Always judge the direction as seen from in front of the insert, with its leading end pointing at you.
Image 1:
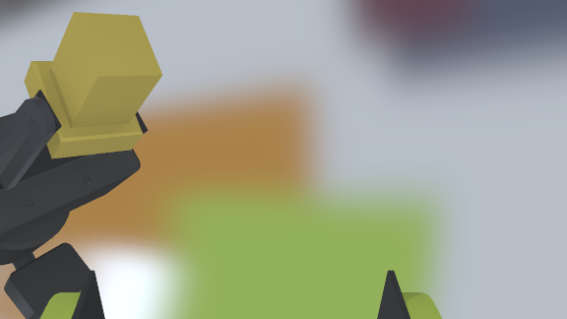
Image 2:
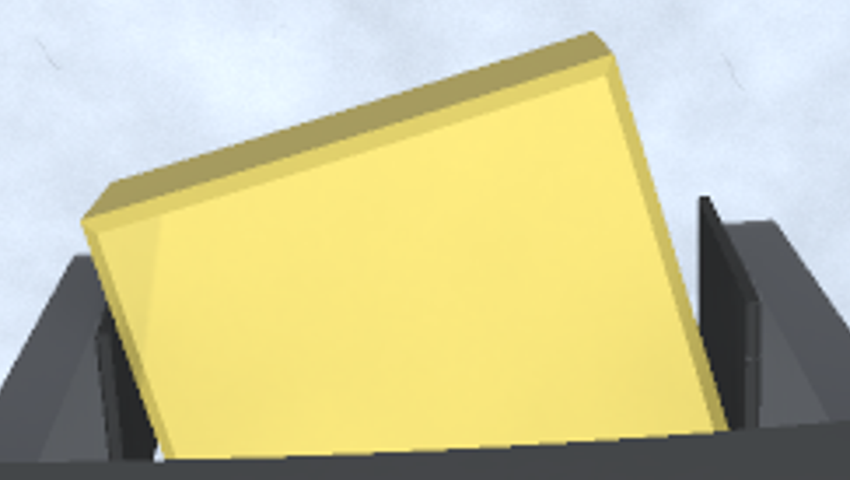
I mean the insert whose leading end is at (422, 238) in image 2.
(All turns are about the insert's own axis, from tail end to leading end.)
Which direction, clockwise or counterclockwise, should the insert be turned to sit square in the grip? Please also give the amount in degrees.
15° counterclockwise
